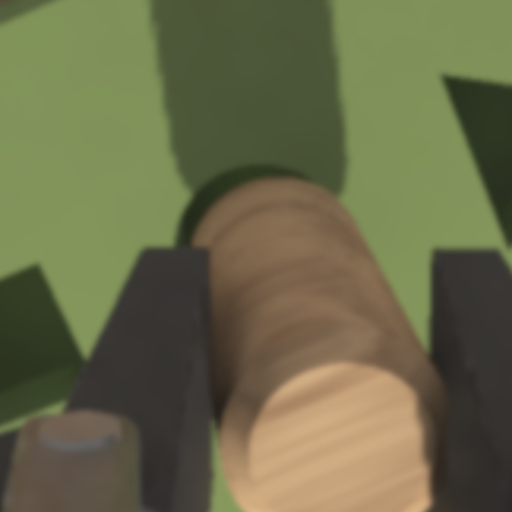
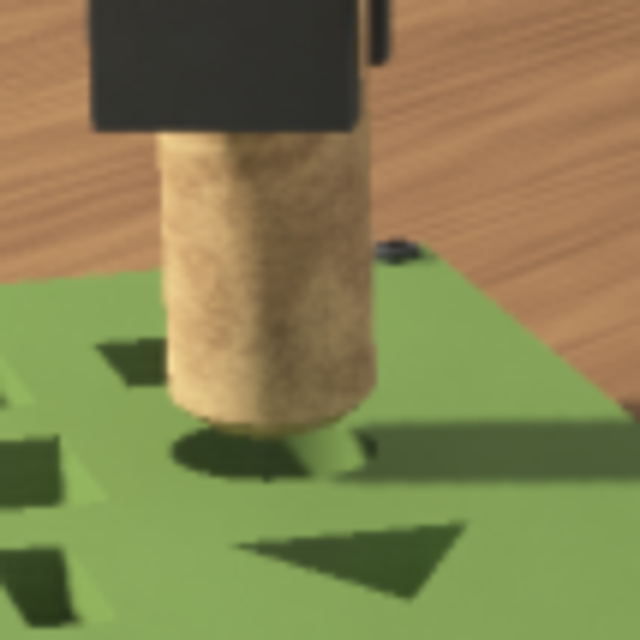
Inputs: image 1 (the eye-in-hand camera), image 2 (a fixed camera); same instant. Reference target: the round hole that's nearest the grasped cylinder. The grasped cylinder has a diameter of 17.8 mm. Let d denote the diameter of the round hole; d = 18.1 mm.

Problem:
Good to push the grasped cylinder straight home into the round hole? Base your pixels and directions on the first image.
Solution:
Not yet. Swing the grasped cylinder's back end 6° left, pivoting on its tip. Move the grasped cylinder 2 mm left. Then push it straight in.

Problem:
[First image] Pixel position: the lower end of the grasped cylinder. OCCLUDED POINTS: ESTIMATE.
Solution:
[275, 258]

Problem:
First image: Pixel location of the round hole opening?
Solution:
[260, 248]

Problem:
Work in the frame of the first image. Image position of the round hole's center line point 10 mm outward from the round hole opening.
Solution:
[259, 276]

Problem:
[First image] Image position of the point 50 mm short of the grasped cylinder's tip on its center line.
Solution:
[341, 447]

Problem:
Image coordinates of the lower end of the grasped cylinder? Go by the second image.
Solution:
[273, 405]

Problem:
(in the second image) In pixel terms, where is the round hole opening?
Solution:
[273, 449]

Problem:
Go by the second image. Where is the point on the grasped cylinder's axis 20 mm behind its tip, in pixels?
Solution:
[265, 190]

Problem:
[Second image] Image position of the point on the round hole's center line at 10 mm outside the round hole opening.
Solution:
[271, 340]

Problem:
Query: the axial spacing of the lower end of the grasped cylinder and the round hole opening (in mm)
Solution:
5 mm

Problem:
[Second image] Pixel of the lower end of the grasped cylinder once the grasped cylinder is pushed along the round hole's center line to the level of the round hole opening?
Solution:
[274, 455]

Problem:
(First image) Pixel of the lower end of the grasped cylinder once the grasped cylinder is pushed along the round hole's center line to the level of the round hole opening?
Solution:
[276, 245]

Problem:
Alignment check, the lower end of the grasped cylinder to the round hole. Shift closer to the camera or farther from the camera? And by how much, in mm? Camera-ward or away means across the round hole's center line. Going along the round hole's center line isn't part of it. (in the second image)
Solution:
Farther, 2 mm

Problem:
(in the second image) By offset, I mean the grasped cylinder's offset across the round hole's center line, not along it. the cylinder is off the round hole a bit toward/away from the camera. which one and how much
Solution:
toward, 2 mm
